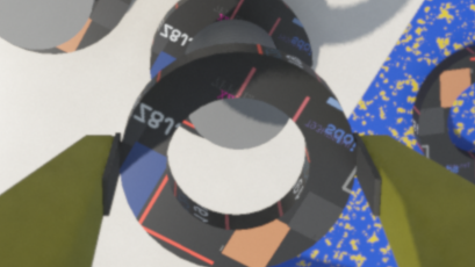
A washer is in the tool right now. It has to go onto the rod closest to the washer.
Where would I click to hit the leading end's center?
(236, 151)

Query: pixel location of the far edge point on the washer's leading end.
(261, 250)

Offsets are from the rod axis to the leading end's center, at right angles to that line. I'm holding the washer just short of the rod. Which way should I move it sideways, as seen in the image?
Right.

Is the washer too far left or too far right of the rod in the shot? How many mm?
Left, 3.2 mm

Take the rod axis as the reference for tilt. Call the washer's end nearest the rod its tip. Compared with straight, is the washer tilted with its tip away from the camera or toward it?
It's tilted with its tip away from the camera.

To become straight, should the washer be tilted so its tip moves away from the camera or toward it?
It should be tilted so its tip moves toward the camera.

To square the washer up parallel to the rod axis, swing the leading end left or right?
Left

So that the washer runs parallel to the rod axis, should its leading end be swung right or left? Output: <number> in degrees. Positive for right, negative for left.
-3

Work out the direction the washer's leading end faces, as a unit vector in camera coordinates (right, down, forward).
[0.00, -0.22, 0.97]

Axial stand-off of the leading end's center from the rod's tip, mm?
29.8 mm

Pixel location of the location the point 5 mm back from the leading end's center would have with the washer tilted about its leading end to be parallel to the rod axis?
(239, 164)

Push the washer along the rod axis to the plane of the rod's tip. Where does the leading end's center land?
(222, 89)

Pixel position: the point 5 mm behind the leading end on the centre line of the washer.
(237, 164)

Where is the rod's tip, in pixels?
(240, 99)

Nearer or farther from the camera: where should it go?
farther

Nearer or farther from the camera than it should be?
nearer
